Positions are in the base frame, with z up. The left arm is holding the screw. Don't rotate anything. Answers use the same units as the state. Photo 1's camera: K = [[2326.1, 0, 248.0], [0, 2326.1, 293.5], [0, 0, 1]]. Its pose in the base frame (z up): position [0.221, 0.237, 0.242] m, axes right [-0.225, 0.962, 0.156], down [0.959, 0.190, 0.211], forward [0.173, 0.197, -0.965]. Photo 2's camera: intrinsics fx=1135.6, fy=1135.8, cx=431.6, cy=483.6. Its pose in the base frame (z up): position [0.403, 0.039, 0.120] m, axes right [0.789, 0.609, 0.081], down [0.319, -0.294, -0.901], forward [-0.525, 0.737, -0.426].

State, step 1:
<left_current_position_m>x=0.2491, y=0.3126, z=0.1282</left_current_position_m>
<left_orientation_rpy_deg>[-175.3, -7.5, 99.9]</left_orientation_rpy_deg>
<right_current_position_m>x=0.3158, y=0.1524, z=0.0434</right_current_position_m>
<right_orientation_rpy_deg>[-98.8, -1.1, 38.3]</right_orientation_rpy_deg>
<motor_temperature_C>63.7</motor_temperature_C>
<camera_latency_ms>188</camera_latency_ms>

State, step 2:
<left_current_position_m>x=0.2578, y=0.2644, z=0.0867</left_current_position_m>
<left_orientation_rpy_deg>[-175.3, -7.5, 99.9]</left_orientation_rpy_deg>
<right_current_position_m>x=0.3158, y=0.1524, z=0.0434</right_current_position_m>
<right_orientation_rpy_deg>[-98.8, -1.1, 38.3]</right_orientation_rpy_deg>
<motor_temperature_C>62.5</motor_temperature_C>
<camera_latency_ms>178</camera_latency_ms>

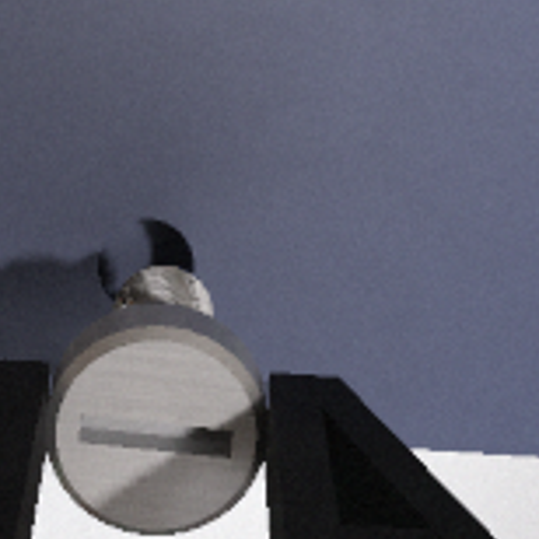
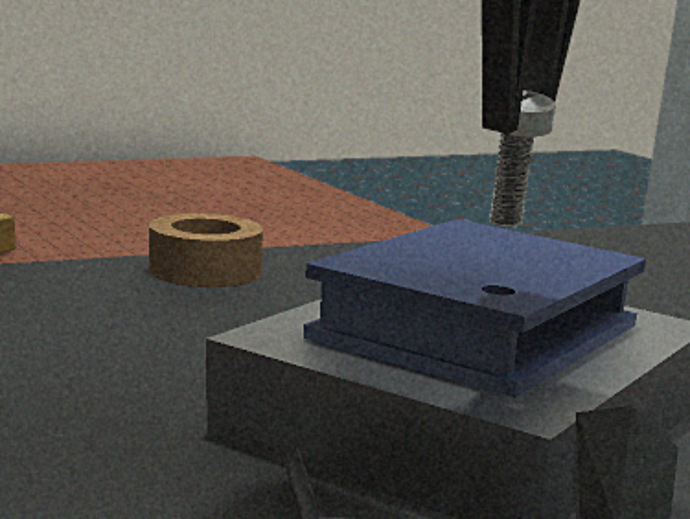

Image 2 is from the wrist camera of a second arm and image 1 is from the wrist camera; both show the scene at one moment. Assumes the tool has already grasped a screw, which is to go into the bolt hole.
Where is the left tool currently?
x=0.2578, y=0.2644, z=0.0867
